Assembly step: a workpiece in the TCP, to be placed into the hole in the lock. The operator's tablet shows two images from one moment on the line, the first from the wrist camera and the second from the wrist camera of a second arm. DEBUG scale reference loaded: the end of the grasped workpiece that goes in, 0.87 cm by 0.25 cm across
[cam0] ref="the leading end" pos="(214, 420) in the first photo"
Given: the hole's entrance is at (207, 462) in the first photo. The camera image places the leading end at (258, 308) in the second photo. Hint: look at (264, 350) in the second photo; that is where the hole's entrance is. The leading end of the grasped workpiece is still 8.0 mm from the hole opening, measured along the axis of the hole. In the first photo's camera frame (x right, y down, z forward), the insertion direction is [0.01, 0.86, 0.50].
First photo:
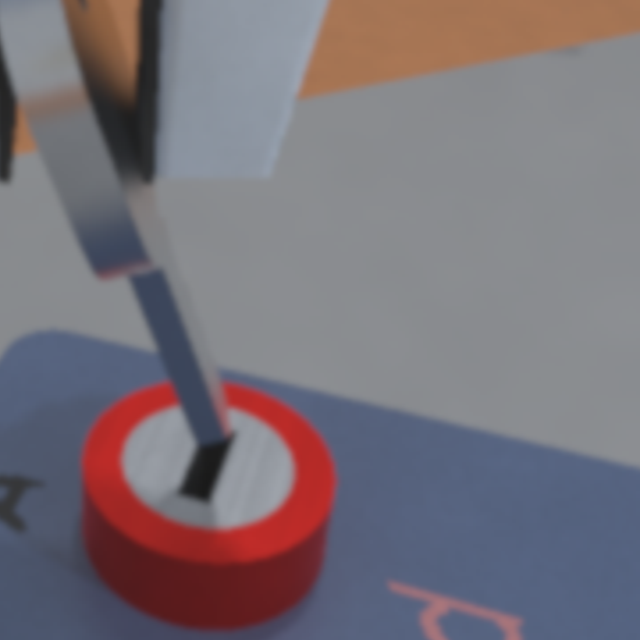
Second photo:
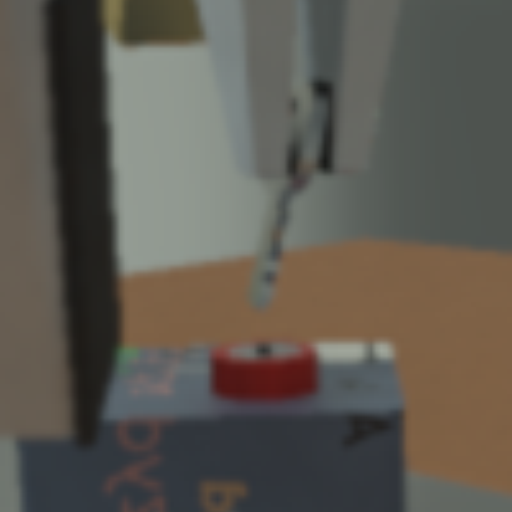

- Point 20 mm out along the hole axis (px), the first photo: (221, 273)
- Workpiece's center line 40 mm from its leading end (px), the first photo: (56, 9)
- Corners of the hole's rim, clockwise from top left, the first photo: (205, 423), (237, 431), (210, 505), (175, 495)
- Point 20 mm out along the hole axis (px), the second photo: (260, 251)
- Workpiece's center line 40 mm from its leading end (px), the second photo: (299, 117)
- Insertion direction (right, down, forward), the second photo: [0.02, 0.97, 0.23]
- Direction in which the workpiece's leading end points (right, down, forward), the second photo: [-0.20, 0.98, -0.02]
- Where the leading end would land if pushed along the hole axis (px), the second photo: (259, 347)
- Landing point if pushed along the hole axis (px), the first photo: (208, 492)
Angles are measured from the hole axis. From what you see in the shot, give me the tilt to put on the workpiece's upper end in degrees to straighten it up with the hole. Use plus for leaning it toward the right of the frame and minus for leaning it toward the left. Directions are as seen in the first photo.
16°
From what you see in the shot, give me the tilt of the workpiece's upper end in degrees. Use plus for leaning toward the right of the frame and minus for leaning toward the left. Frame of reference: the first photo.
-16°
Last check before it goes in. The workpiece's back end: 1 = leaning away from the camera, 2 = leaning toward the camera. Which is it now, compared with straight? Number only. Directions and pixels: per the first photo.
2
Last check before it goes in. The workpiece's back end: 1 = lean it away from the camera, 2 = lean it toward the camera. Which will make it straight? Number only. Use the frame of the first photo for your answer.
1
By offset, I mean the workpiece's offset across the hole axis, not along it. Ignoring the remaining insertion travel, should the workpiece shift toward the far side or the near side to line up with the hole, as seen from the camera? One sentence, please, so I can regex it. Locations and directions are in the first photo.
It should shift toward the far side.
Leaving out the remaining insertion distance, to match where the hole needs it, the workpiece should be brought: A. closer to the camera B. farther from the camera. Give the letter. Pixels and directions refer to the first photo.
B
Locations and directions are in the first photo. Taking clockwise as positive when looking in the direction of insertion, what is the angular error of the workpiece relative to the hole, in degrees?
-21°
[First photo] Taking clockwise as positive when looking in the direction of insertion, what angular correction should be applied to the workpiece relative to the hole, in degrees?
21°
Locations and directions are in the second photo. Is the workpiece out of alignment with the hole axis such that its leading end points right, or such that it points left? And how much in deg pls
Left, 14°
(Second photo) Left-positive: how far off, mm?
0.9 mm
